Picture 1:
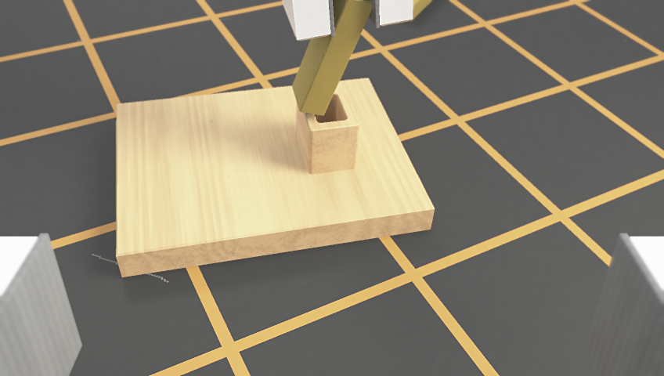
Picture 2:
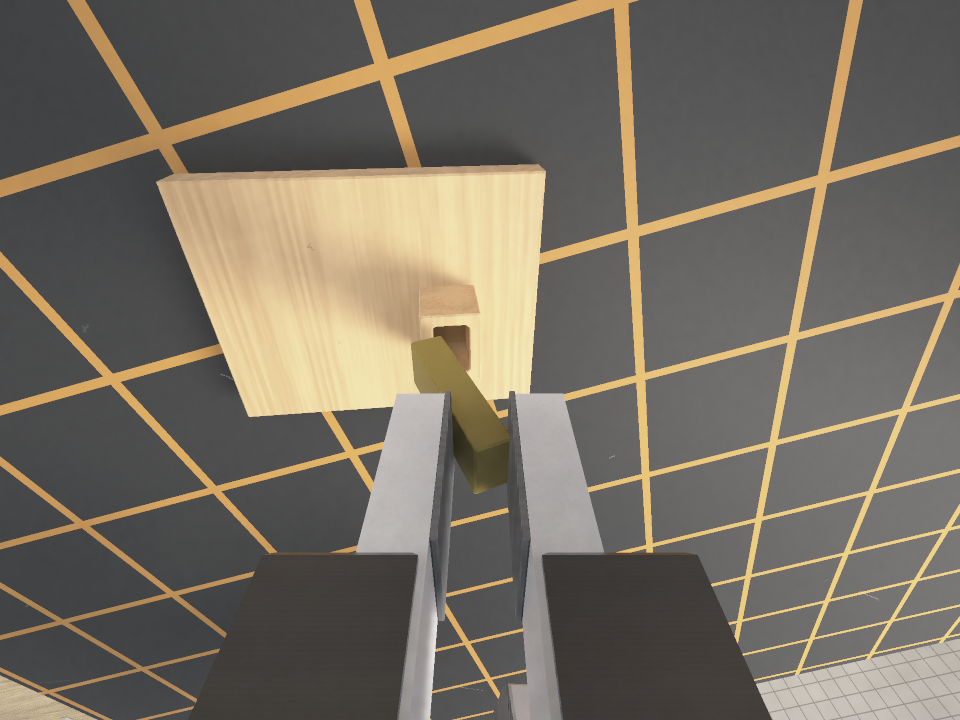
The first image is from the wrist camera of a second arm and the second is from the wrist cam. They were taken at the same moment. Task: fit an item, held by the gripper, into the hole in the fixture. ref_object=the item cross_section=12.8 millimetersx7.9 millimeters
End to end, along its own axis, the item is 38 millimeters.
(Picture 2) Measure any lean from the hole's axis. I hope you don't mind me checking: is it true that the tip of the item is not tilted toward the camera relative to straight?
No

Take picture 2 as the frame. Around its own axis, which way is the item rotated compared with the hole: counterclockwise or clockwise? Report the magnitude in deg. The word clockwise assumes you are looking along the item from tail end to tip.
0°

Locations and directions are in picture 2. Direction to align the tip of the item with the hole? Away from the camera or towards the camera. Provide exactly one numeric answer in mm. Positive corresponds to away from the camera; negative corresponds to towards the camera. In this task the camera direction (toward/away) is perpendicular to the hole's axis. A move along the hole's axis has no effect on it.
-0.3

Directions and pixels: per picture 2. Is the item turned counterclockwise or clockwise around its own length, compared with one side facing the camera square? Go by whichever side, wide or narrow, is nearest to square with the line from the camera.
Clockwise

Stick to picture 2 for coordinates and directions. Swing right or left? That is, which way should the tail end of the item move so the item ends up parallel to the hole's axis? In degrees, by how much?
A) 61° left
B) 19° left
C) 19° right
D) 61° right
B

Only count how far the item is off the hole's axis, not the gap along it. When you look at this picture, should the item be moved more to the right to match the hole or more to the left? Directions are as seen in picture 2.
right
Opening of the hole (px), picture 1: [327, 107]
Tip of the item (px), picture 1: [307, 101]
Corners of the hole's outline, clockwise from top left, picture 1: [307, 95], [336, 92], [347, 119], [317, 122]
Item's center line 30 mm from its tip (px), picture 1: [344, 13]
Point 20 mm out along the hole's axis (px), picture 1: [329, 49]
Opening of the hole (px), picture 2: [451, 350]
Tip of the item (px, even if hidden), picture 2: [427, 359]
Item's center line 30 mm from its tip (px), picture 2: [477, 440]
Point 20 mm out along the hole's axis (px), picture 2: [456, 399]
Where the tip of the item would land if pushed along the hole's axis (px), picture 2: [427, 352]
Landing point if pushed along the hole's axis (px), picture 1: [307, 110]

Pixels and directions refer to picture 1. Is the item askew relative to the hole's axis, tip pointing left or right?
Left

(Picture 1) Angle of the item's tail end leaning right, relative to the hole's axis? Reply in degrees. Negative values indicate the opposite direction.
19

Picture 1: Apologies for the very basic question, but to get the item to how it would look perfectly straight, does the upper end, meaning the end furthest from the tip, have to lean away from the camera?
No

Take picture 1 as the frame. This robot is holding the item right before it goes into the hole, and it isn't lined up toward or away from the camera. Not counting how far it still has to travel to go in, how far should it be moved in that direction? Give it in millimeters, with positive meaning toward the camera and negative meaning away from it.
-1.7 mm

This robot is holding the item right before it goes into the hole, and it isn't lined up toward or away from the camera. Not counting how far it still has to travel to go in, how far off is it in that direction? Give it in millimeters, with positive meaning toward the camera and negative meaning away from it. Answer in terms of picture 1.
+1.7 mm
